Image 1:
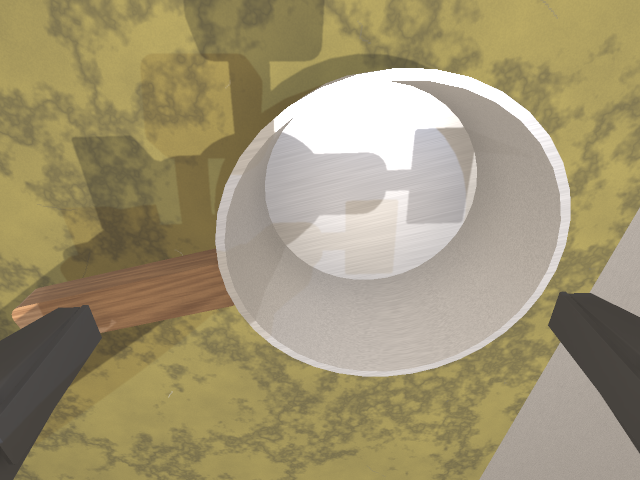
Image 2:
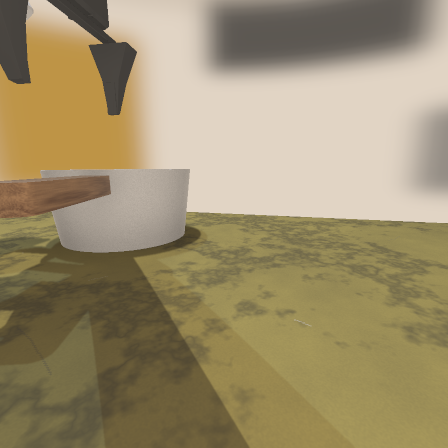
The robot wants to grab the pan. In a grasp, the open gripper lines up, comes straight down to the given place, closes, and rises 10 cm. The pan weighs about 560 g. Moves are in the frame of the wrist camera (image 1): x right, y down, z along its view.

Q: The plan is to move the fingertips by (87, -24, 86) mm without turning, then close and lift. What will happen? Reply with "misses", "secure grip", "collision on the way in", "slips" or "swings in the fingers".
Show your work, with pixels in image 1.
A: Open fingertips: (393, 230) and (629, 223)
Their height above the table: 39 mm
Way in: clear.
The fingers overlap it by 28 mm from their tips.
Width at the pads: 6 mm
Once gripped, the pads press on it about 5° from head-on.
Weight: about 560 g
Center of mass: (364, 214), 70 mm horizontally from the middle of where it's gripped
The pads can hold that.
Answer: secure grip

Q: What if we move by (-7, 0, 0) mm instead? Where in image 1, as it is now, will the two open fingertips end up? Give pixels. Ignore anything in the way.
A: (66, 321) and (523, 308)

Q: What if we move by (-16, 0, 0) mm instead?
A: (30, 321) and (486, 308)

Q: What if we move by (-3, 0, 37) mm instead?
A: (153, 297) and (477, 288)

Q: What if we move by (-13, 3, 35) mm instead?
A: (119, 306) and (448, 297)

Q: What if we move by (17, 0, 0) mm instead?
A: (166, 322) and (622, 309)

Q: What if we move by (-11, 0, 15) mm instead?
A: (89, 309) and (480, 298)

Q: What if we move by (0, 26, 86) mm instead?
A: (204, 337) and (439, 331)
